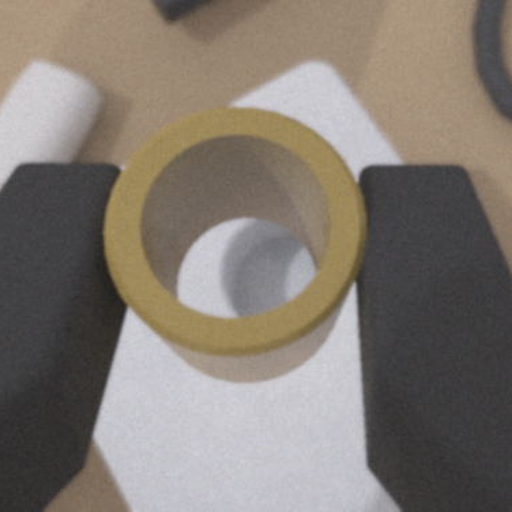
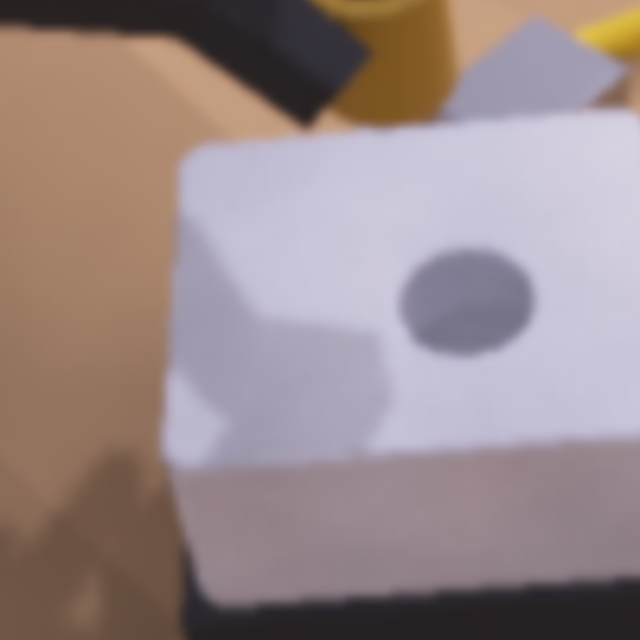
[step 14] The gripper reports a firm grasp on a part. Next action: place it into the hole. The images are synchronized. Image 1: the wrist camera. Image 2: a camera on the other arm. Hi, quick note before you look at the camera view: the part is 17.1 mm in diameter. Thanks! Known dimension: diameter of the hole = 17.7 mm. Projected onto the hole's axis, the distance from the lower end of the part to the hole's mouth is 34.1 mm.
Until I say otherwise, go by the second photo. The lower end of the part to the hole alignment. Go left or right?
Right

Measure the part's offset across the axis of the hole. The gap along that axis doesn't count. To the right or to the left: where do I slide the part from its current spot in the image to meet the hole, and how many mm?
To the right, 6 mm

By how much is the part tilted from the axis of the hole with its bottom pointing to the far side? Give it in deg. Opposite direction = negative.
2

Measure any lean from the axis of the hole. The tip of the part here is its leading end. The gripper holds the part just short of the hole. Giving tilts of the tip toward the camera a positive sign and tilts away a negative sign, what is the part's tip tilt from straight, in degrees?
-2°

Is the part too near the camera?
No

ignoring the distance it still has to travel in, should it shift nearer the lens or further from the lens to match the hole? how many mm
nearer the lens, 7 mm

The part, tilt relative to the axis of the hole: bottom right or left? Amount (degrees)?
Right, 1°

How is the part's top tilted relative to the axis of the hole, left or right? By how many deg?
Left, 1°

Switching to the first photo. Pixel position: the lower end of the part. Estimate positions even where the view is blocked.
[247, 284]

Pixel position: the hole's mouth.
[287, 271]

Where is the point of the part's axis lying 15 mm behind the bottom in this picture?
[239, 239]

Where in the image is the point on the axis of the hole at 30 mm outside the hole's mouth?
[278, 202]

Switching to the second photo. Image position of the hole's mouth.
[465, 300]

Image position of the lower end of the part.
[389, 77]

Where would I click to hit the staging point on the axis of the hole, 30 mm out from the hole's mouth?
[447, 138]

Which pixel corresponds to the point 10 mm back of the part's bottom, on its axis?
[379, 18]

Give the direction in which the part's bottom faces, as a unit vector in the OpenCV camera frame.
[0.13, 0.71, 0.69]

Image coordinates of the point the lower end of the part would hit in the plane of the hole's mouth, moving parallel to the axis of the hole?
[414, 262]

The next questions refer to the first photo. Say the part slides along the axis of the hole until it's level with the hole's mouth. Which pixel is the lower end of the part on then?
[268, 339]
